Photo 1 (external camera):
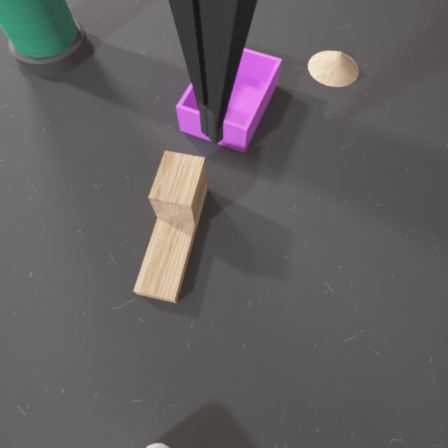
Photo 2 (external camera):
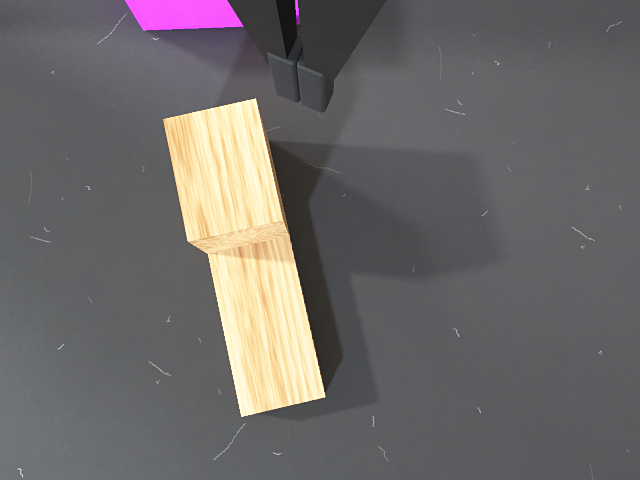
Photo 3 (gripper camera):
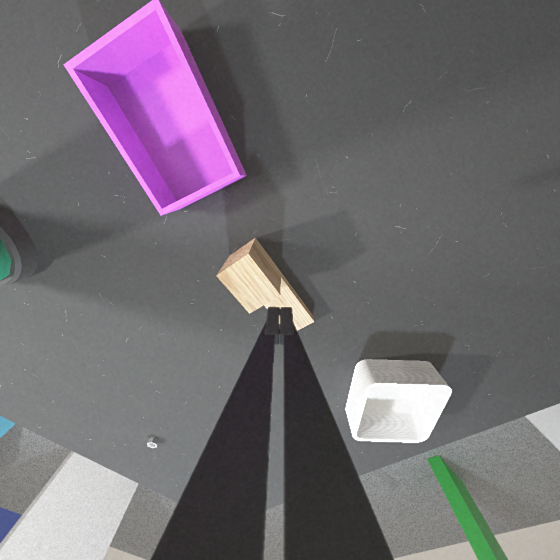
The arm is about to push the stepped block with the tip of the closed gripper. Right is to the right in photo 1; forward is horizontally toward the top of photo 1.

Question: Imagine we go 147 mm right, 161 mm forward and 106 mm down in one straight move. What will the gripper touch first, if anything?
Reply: Nothing
